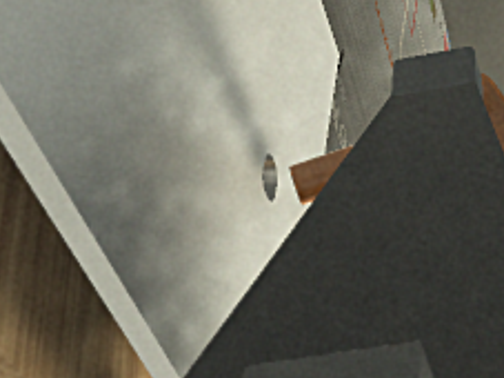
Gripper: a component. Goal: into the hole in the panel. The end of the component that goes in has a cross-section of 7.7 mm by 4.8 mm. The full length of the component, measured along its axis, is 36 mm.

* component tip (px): [294, 185]
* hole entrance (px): [270, 177]
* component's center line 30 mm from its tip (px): [470, 125]
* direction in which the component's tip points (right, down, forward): [-0.94, 0.32, -0.14]
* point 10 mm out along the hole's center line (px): [331, 167]
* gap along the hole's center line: 0.3 cm
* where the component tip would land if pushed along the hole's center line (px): [277, 188]
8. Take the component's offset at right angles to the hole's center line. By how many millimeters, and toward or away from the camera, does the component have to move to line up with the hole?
3 mm toward the camera.
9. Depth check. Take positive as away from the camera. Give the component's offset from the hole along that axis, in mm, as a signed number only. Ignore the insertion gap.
+3
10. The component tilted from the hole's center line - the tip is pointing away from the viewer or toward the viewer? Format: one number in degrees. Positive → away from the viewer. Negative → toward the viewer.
-16
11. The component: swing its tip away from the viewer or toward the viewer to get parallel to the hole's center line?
away
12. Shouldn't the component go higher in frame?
Yes
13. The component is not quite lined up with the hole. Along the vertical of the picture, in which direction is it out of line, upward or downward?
Downward
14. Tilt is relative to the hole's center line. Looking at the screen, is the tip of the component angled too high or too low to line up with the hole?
Too low
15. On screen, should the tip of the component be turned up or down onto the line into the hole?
up
